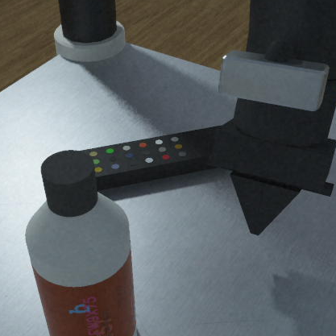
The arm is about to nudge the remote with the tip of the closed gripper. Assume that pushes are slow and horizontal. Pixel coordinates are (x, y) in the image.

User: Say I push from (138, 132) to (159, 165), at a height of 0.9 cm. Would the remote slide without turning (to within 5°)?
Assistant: No
